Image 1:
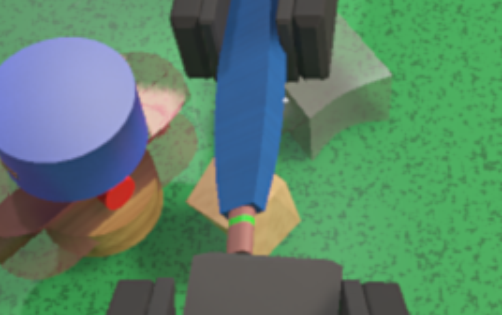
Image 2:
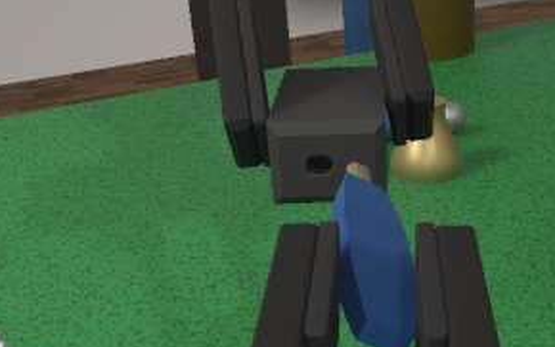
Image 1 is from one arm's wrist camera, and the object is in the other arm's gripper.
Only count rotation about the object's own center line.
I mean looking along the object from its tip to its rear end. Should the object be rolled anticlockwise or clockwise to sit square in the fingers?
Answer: Clockwise

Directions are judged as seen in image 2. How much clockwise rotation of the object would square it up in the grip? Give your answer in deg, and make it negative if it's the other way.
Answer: -26.5

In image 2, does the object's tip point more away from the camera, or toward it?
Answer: Away

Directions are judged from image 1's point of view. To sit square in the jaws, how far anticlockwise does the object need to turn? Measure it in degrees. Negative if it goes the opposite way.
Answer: -26.5
